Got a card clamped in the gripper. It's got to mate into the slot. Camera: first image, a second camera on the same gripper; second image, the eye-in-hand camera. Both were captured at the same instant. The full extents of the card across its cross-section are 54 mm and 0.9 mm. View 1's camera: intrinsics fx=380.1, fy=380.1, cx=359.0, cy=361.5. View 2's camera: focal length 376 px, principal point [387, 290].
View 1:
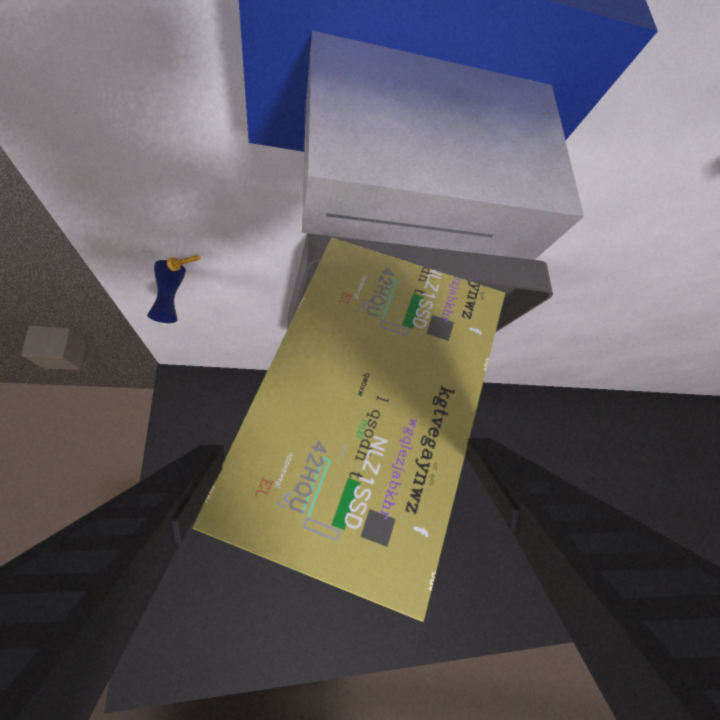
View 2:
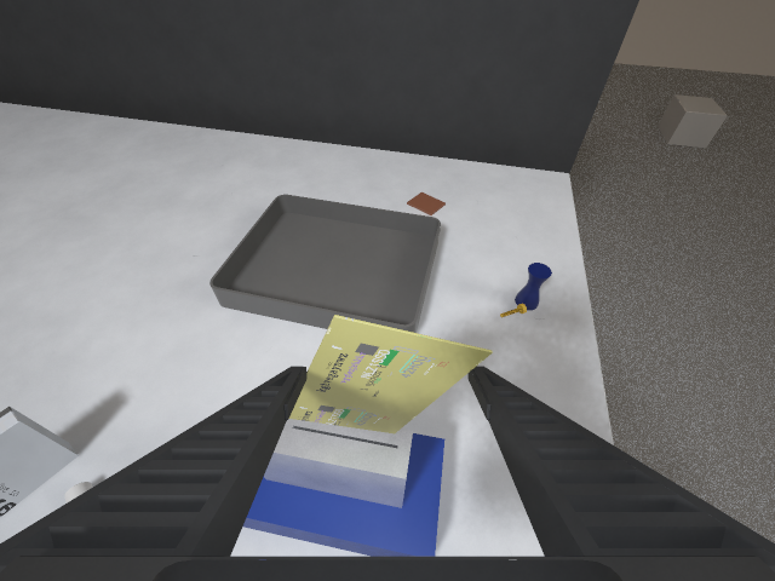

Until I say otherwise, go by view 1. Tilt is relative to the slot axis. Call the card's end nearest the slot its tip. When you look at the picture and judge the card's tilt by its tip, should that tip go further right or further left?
The tip should go further left.
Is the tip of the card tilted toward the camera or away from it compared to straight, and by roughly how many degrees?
Away from the camera, 8°
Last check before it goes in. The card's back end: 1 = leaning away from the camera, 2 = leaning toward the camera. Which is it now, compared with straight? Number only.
2
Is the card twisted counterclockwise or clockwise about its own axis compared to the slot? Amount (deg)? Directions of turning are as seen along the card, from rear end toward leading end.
Counterclockwise, 11°
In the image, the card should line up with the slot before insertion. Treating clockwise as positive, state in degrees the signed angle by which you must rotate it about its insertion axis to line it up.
+11°
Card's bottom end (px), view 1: [416, 264]
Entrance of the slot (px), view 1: [413, 226]
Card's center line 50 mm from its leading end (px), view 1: [360, 420]
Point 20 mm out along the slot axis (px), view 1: [417, 283]
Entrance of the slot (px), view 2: [344, 436]
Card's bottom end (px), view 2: [342, 425]
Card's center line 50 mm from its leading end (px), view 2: [378, 382]
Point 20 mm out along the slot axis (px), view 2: [341, 420]
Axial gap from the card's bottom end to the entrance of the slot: 13.8 mm
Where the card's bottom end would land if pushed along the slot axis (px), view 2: [344, 436]
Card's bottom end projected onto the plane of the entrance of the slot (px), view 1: [413, 226]
